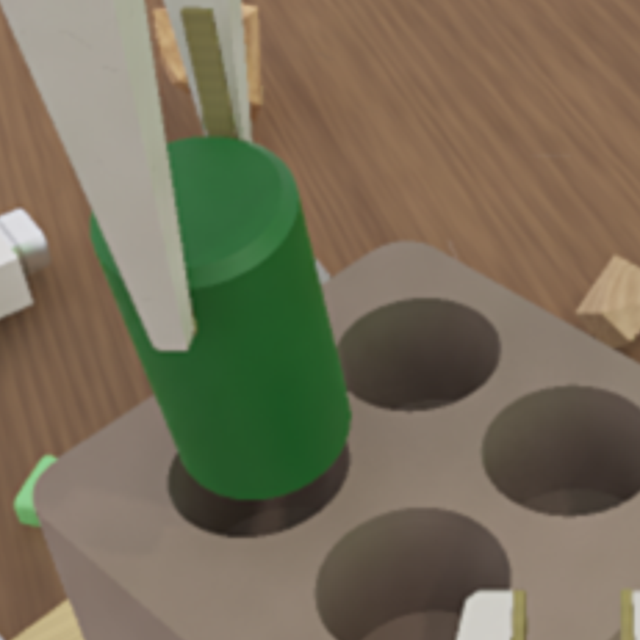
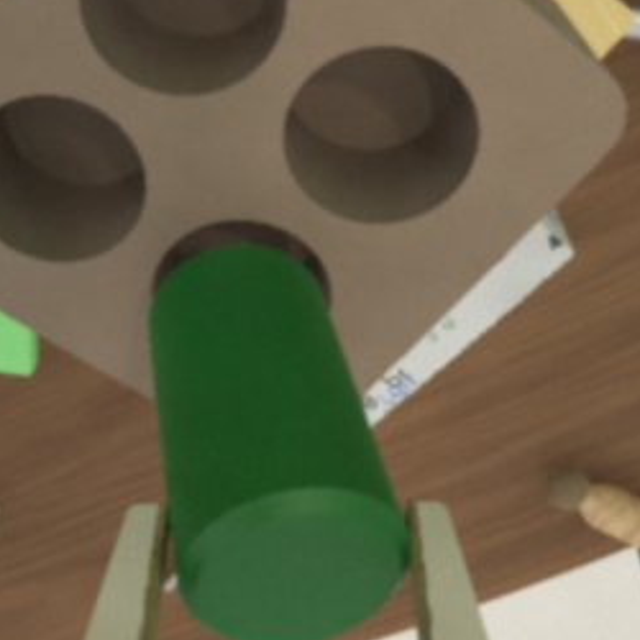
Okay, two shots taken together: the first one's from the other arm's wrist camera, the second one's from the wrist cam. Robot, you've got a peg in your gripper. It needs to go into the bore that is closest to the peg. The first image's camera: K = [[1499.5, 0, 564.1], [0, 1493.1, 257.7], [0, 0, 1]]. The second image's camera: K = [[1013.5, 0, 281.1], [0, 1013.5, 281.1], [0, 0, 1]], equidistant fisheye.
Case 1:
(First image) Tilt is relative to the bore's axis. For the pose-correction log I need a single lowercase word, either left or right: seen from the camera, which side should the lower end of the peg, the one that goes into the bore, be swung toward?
left
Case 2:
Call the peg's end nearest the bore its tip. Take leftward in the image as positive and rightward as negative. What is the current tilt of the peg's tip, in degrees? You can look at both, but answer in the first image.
-3.3°
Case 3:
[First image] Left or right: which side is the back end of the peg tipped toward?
Left
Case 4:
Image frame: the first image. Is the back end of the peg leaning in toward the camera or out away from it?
toward
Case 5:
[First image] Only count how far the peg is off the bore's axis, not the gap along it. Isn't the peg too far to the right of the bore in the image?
Yes
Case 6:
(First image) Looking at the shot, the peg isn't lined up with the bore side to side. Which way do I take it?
Left
